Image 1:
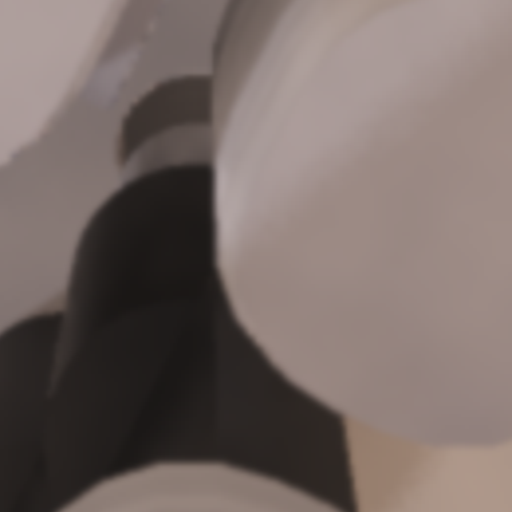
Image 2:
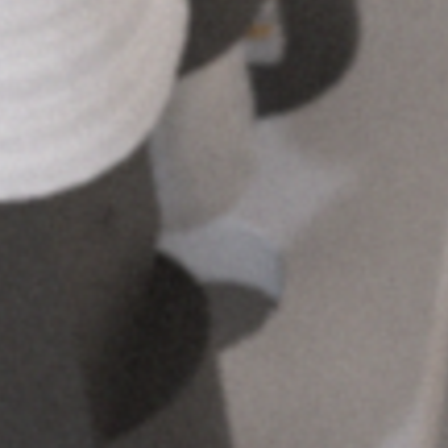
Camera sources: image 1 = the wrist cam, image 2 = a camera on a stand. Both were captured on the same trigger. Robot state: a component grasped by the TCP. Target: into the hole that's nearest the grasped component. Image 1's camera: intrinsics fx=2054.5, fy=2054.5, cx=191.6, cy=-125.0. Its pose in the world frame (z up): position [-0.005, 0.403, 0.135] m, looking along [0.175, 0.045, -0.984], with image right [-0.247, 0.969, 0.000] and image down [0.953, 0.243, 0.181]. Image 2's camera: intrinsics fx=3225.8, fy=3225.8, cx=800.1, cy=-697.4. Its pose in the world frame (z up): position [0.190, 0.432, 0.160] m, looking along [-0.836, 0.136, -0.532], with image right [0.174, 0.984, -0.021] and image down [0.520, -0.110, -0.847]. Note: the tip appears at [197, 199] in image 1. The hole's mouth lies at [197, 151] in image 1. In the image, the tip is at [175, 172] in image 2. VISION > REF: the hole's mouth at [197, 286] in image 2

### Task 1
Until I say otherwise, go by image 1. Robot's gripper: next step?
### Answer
It's lined up and straight, so guide it straight in.
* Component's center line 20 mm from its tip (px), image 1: [196, 316]
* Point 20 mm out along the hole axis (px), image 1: [198, 251]
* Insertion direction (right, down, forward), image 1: [0.00, -0.18, 0.98]
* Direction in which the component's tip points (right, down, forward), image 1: [0.01, -0.18, 0.98]
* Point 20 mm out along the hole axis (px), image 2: [158, 67]
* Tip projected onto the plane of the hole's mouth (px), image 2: [195, 285]
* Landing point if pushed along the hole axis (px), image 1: [196, 149]
